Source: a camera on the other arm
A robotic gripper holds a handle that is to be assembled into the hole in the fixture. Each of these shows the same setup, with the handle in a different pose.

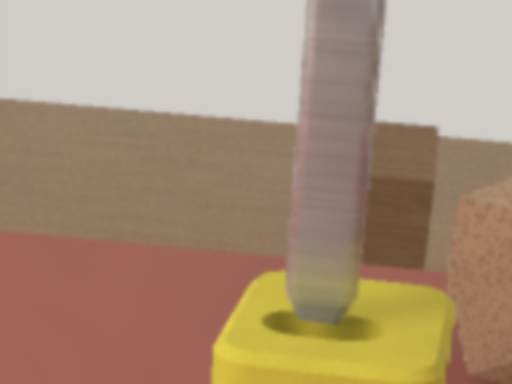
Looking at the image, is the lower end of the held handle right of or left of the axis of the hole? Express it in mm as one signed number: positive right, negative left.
-1
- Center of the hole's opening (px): (323, 325)

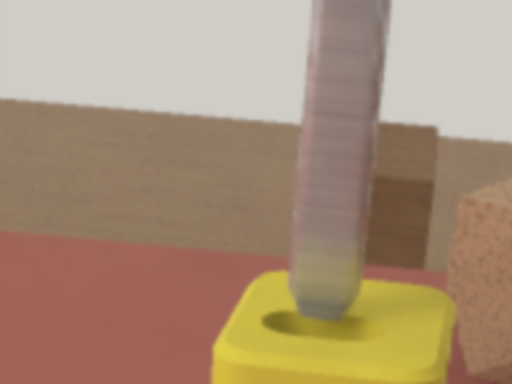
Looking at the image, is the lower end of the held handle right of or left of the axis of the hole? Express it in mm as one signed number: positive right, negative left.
0
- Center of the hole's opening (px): (323, 325)

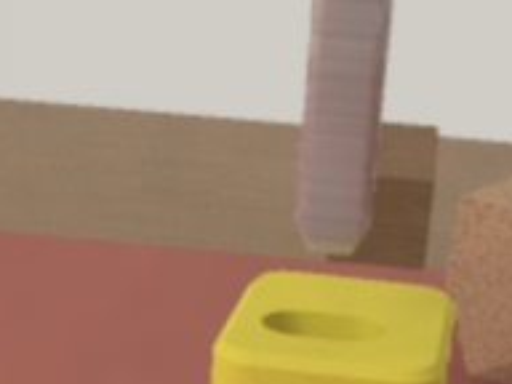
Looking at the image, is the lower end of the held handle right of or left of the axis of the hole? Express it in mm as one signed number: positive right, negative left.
0
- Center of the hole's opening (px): (323, 325)

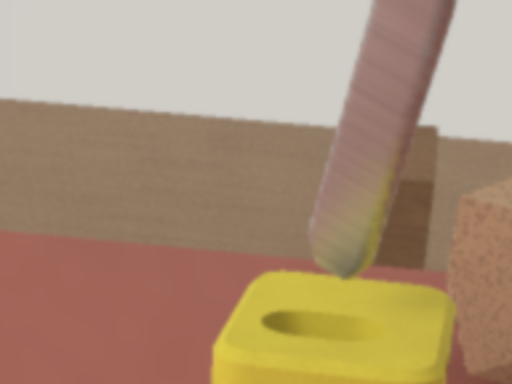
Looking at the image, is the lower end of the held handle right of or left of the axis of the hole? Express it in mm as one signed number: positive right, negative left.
1
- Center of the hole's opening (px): (323, 325)

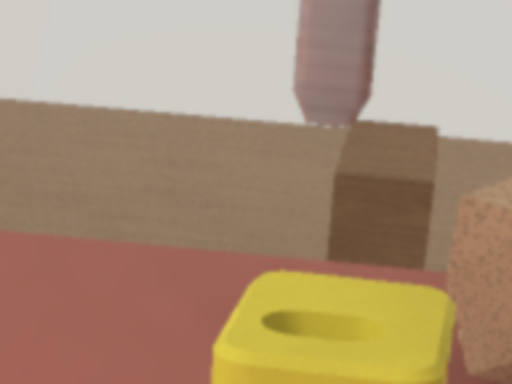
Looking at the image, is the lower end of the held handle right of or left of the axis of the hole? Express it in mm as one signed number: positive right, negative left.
-2
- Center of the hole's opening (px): (323, 325)

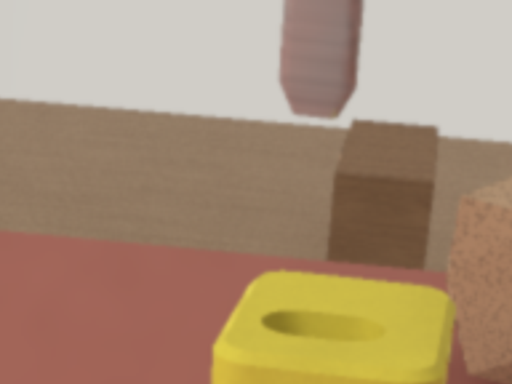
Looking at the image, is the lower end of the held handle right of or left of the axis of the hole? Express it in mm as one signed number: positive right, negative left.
-4
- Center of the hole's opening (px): (323, 325)
